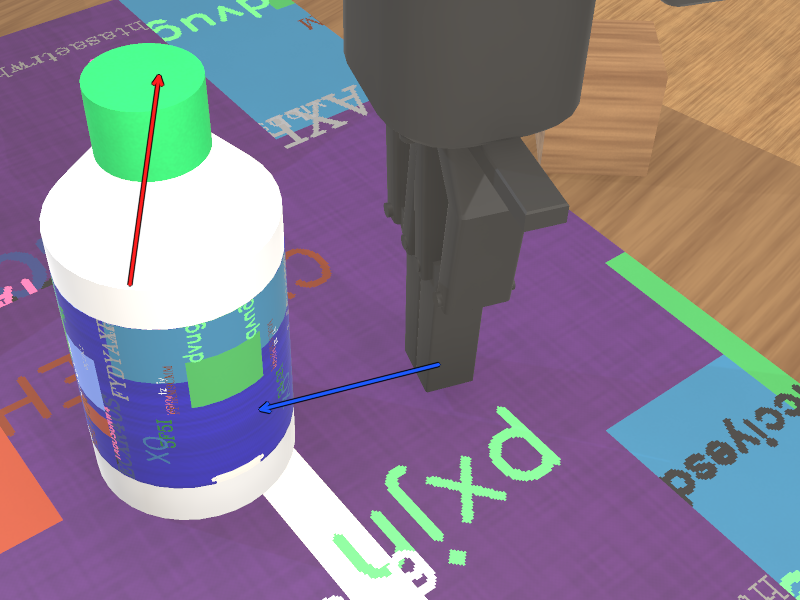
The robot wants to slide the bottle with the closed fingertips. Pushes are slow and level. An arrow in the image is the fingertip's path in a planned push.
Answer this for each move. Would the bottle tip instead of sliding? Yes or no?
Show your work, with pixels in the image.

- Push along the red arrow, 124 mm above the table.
Center of mass: (178, 313)
Path: (129, 284) to (158, 76)
The push is 124 mm up, and the edge of the base is 30 mm past the center of mass.
Tipping takes table friction over about 0.2, and most tables have more.
Answer: Yes
